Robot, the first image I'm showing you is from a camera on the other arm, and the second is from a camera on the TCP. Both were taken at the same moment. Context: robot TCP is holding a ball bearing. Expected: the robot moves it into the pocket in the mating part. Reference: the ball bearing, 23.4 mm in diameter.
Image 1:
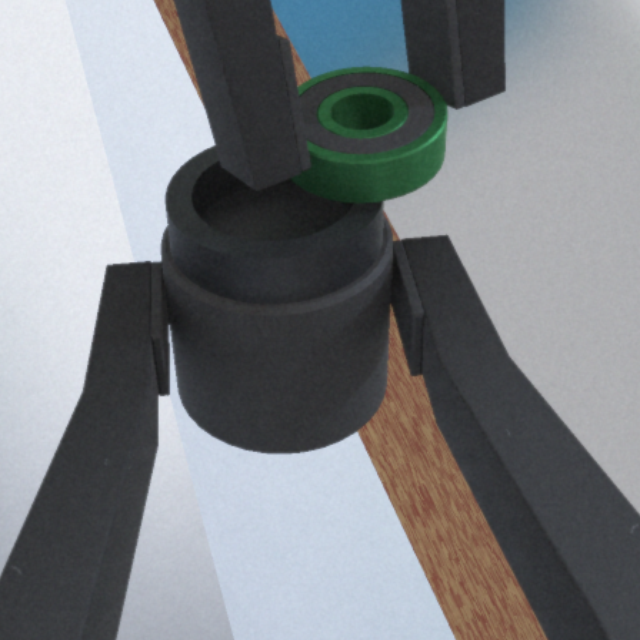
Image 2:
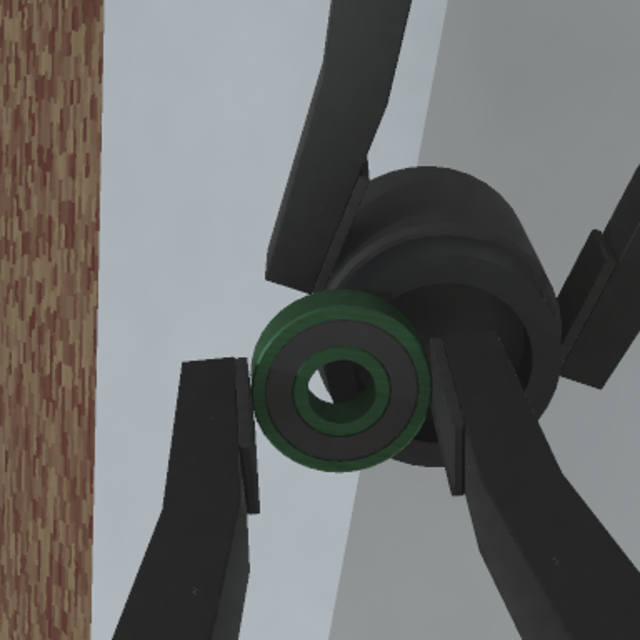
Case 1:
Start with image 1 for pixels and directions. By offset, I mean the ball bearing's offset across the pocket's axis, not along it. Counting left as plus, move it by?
12.7 mm
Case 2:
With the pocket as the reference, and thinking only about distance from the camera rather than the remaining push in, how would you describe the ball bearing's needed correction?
Closer to the camera
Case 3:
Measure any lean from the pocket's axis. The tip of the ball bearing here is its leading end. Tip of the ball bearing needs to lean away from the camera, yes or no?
No
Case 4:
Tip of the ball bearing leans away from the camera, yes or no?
Yes
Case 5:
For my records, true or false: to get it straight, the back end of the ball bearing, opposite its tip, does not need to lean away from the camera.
False
